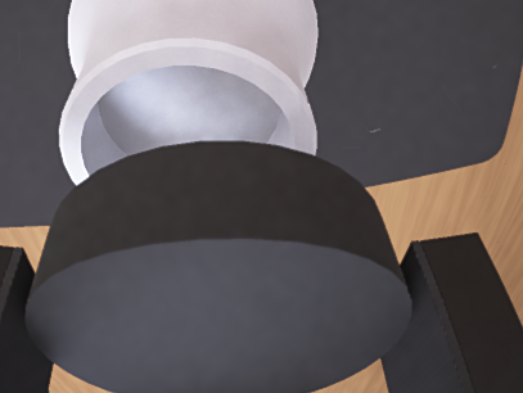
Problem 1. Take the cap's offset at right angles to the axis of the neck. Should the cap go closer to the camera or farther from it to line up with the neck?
Closer
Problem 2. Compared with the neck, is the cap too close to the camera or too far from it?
Too far
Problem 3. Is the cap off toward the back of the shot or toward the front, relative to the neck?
Toward the back
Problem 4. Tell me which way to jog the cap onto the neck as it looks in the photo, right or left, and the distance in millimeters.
Left, 5 millimeters
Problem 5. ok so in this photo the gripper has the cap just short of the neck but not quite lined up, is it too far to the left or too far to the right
too far to the right
